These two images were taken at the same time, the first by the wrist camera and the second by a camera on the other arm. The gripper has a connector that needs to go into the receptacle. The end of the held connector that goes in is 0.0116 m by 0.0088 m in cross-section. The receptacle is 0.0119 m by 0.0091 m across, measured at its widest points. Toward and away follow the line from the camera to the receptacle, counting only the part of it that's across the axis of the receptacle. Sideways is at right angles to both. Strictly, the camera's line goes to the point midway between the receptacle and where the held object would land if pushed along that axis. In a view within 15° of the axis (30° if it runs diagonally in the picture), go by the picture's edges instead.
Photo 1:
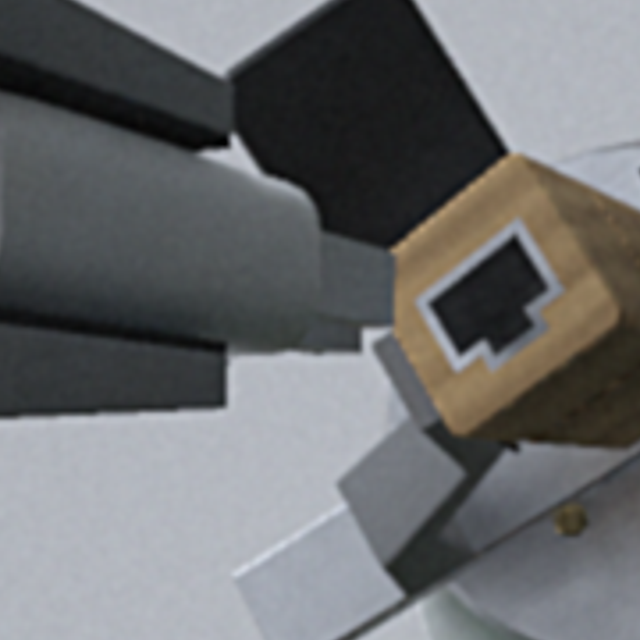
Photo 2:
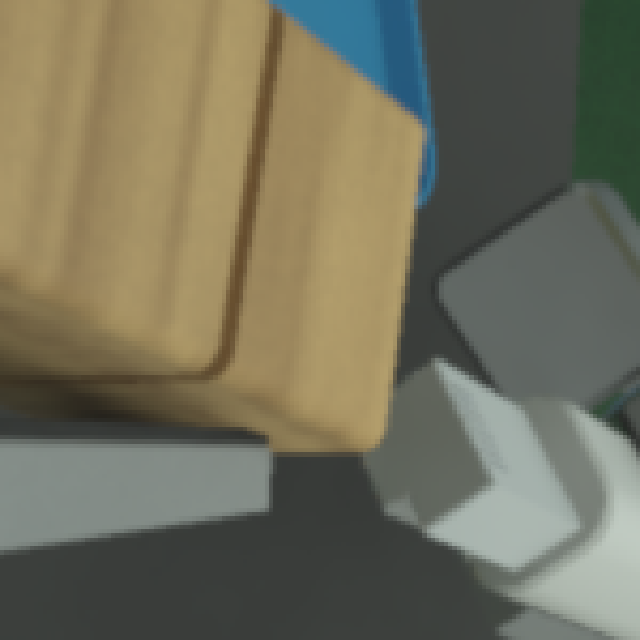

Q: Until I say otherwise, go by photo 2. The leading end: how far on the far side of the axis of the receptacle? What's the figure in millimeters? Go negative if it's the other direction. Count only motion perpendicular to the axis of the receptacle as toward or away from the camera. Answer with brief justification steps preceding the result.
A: Leading end at (428,444), receptacle at (266,289)
Gap along the axis ≈ 20.9 mm
Pushed straight in, it lands at (266,362)
Its miss has a component of 35.1 px to the near side
Scale that way ≈ 12.21 px/mm
Offset = 35.1 / 12.21 = 2.9 mm
Answer: -2.9
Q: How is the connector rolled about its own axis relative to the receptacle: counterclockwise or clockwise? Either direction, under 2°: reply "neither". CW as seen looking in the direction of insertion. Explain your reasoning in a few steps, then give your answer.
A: Across its leading end, its midline runs from (382,476) to (476,411)
Matched to the receptacle, that would run from (378,444) to (481,444)
So it's rolled about 34° clockwise
Answer: Clockwise
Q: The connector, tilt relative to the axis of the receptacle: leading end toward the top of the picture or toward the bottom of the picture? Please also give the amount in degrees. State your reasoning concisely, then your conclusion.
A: Leading end at (428,444)
30 mm back along its center line: (597,529)
If it were straight, that would be at (597,529)
The difference has a component of 0.0 px toward the bottom of the picture
At about 11.39 px/mm, that's 0.0 / 11.39 = 0.0 mm
Its tail end leans asin(0.0 / 30) = 0° that way
Answer: 0°
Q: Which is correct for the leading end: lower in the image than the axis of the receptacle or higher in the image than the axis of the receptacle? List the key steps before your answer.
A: Leading end at (428,444), receptacle at (266,289)
Gap along the axis ≈ 20.9 mm
Pushed straight in, it lands at (266,362)
Its miss has a component of 64.4 px toward the bottom of the picture
Scale that way ≈ 15.61 px/mm
Offset = 64.4 / 15.61 = 4.1 mm
Answer: Lower
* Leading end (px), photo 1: (340,293)
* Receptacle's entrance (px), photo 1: (487,296)
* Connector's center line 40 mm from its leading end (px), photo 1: (30,223)
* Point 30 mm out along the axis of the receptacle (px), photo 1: (331,254)
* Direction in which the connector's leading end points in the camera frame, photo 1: [0.47, 0.02, 0.88]
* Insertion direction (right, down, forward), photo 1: [0.47, 0.02, 0.88]
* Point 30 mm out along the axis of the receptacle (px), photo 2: (483,411)
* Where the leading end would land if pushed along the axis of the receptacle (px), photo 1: (446,317)
